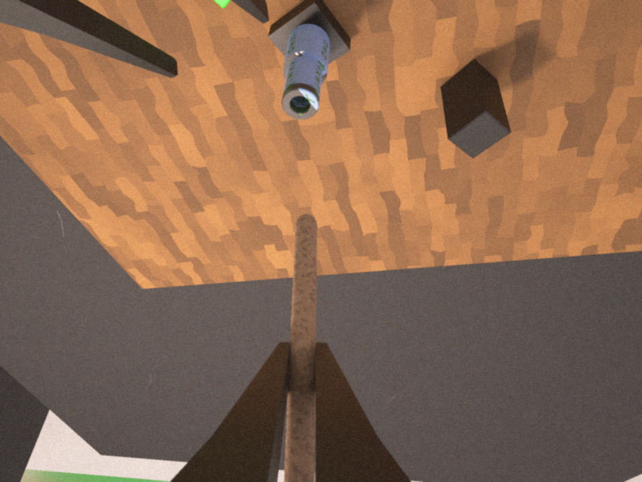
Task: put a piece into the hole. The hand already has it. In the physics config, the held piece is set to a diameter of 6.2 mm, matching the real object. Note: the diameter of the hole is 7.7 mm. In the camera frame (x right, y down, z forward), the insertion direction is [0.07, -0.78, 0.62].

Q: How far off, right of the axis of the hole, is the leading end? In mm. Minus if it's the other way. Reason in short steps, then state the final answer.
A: Leading end at x=306, y=216, hole at x=300, y=105
Gap along the axis ≈ 62.5 mm
Pushed straight in, it lands at x=320, y=88
Its miss has a component of 18.5 px right
Scale that way ≈ 2.67 px/mm
Offset = 18.5 / 2.67 = 6.9 mm
=> 6.9

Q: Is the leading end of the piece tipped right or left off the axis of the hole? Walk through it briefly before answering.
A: Leading end at x=306, y=216
50 mm back along its center line: x=301, y=382
If it were straight, that would be at x=288, y=382
The difference has a component of 13.6 px right
At about 4.39 px/mm, that's 13.6 / 4.39 = 3.1 mm
Its tail end leans asin(3.1 / 50) = 4° that way, so its leading end points left
=> left

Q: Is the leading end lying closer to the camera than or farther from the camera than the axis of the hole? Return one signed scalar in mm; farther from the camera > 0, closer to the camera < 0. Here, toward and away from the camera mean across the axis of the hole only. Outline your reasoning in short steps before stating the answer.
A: Leading end at x=306, y=216, hole at x=300, y=105
Gap along the axis ≈ 62.5 mm
Pushed straight in, it lands at x=320, y=88
Its miss has a component of 19.1 px closer to the camera
Scale that way ≈ 2.25 px/mm
Offset = 19.1 / 2.25 = 8.5 mm
=> -8.5

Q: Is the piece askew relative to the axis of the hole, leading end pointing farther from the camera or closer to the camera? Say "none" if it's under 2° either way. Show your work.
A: If it were straight, the piece would be seen about 49° from end-on
It's seen about 49° from end-on
Its tail end leans 49 - 49 = 0°
=> none

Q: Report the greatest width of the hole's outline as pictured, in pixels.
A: 20

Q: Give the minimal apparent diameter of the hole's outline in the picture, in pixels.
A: 17

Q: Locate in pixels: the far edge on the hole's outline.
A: x=299, y=113

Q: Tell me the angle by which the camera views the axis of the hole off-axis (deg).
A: 37

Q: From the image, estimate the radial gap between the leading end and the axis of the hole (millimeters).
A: 11.0

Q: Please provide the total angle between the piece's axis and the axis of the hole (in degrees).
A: 4
